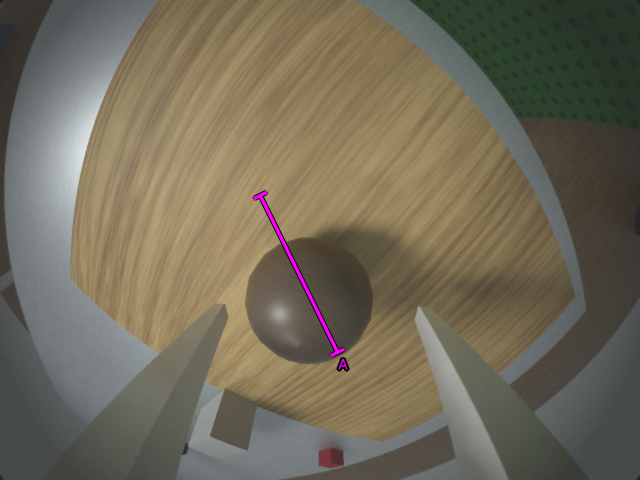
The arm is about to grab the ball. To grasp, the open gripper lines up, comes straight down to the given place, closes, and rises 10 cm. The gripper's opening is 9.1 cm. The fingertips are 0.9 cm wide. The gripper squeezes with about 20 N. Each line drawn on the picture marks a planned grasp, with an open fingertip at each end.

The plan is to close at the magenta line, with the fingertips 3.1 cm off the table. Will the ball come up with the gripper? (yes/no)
yes

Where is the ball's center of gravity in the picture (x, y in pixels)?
[309, 300]
